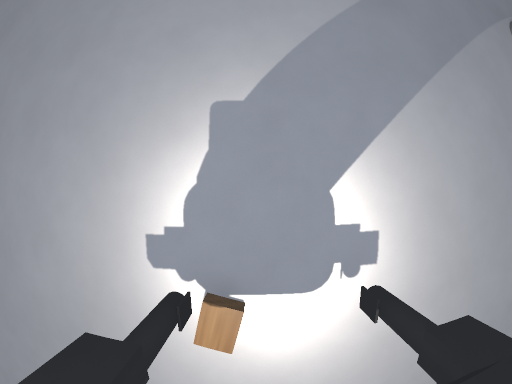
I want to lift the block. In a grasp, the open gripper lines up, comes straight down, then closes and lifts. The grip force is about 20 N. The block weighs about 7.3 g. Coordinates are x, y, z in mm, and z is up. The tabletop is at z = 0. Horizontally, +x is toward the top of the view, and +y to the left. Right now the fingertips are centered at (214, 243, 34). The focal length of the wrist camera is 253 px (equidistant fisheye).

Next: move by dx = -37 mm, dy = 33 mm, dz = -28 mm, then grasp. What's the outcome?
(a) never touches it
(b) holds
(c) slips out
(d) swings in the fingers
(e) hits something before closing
b
